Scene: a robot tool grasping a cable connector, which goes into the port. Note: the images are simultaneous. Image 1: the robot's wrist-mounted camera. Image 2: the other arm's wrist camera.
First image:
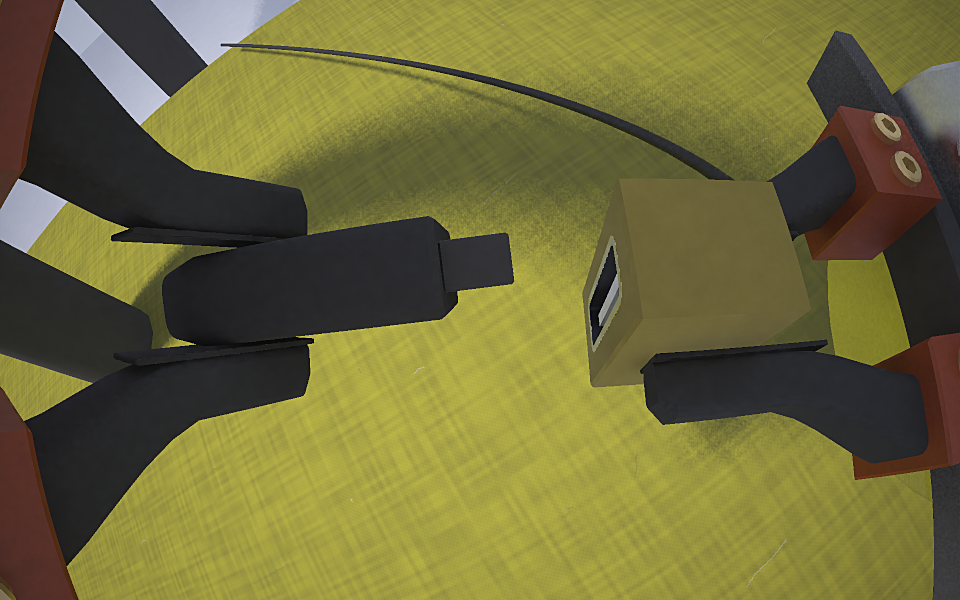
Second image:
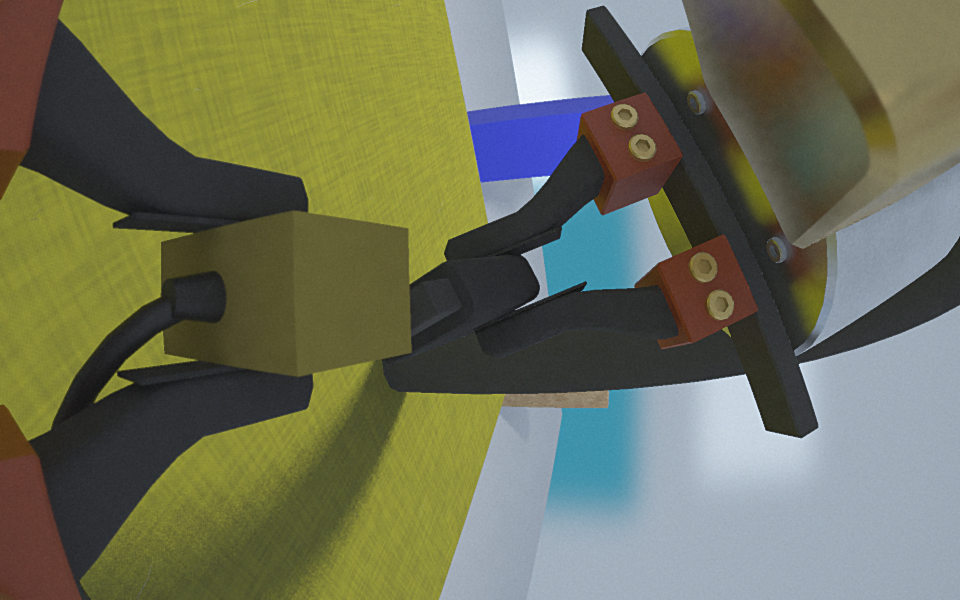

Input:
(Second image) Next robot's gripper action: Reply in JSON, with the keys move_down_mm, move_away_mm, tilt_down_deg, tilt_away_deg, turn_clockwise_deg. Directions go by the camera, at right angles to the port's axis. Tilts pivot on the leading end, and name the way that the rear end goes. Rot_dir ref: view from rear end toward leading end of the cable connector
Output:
{"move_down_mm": -5.2, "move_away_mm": 2.1, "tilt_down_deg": 5, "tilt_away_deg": 0, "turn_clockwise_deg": -26}
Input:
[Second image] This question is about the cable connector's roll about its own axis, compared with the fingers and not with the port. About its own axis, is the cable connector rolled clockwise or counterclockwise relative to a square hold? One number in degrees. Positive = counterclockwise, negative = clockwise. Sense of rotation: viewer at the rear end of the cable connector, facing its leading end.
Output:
-2.3
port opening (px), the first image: (602, 300)
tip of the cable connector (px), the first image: (508, 259)
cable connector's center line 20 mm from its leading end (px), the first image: (351, 280)
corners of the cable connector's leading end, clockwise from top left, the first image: (508, 231), (514, 284), (507, 280), (503, 242)
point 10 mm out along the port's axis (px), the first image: (522, 304)
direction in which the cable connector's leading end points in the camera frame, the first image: [0.99, -0.12, -0.03]
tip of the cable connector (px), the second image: (390, 322)
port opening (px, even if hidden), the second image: (327, 293)
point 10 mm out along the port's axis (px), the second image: (371, 292)
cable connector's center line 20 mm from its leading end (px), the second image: (452, 306)
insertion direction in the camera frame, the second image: [-0.45, 0.03, -0.89]
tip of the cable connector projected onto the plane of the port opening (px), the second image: (340, 328)
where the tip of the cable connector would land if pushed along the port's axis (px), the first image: (600, 256)
